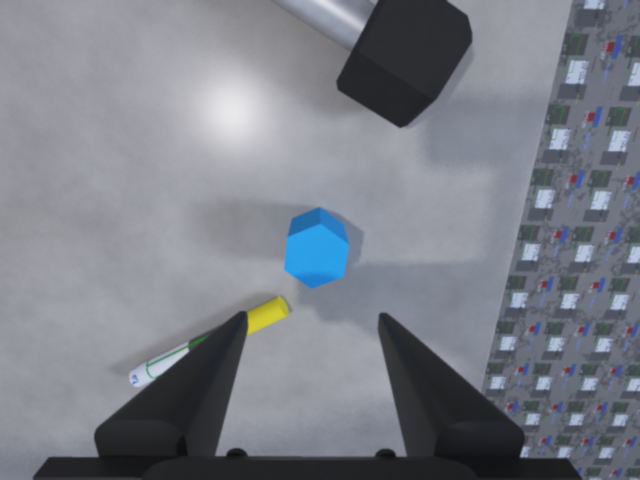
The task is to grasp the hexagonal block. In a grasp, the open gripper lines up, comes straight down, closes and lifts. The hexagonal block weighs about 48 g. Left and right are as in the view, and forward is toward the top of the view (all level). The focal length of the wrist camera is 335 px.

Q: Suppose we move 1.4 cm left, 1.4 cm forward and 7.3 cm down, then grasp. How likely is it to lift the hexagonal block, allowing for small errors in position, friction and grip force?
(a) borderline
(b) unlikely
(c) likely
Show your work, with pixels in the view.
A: Open fingertips: [246, 240] and [339, 241]
Their height above the table: 2.6 cm
Way in: a finger hits the hexagonal block at [342, 244].
Answer: b
